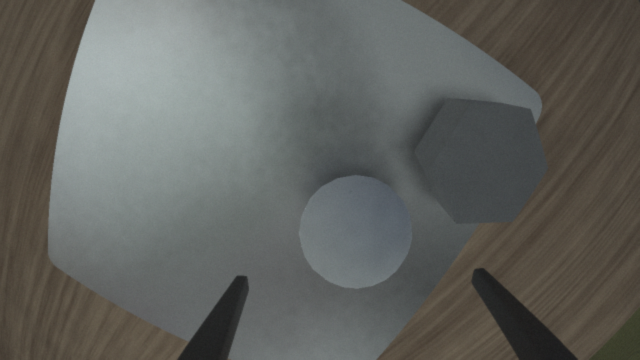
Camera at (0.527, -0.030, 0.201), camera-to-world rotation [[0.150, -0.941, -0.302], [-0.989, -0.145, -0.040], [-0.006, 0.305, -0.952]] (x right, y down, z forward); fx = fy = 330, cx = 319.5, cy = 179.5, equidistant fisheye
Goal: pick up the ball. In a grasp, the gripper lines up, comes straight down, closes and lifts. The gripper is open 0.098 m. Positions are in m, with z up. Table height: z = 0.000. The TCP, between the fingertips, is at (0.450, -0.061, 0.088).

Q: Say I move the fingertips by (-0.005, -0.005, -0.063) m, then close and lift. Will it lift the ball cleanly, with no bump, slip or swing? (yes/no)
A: yes

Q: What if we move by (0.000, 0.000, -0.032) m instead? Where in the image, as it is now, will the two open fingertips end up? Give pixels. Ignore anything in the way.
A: (260, 246) and (449, 242)

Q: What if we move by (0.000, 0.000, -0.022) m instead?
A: (257, 256) and (456, 251)
